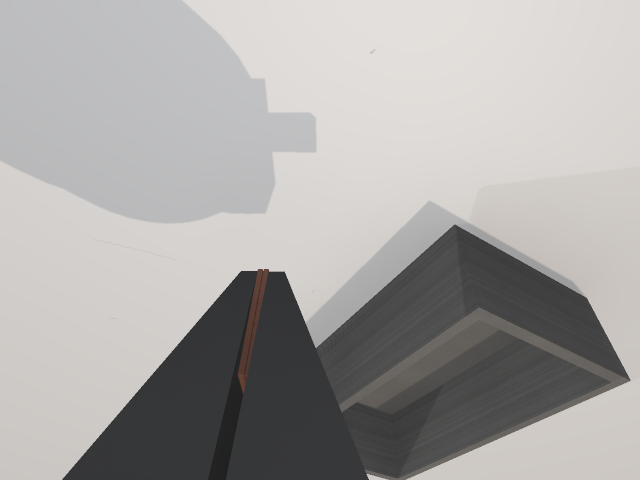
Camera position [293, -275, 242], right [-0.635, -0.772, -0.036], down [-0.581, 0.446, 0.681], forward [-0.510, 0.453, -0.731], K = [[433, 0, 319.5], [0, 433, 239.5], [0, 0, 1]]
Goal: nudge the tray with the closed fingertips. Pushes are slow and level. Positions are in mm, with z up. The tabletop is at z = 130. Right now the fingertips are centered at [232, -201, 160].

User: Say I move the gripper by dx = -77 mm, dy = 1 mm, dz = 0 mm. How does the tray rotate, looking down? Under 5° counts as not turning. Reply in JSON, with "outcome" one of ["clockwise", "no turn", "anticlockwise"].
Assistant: {"outcome": "no turn"}
